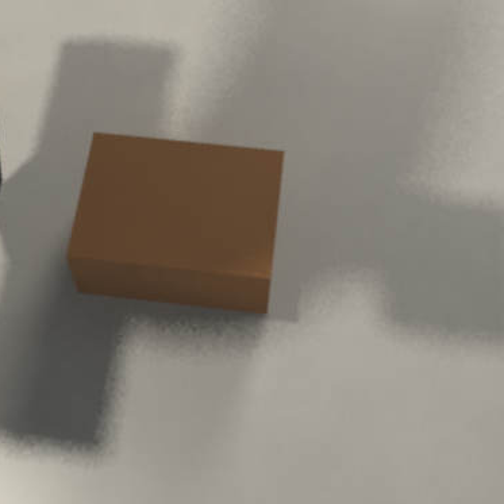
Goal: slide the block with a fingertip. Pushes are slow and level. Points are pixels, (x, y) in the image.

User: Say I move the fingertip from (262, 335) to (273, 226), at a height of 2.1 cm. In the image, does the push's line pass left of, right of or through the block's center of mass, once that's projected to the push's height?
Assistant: Right of it

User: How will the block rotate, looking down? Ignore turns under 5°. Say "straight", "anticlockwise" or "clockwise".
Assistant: anticlockwise
